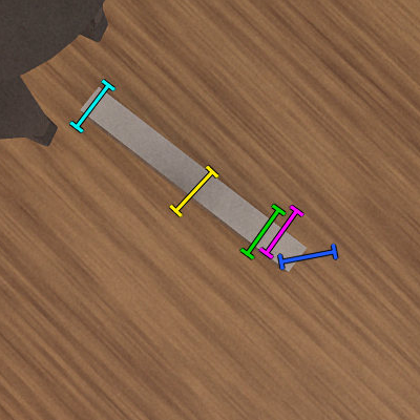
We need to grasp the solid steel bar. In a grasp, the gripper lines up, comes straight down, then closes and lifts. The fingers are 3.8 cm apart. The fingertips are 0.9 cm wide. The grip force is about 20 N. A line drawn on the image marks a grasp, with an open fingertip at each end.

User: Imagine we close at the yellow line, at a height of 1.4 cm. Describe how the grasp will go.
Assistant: It's held firmly, and lifts cleanly.
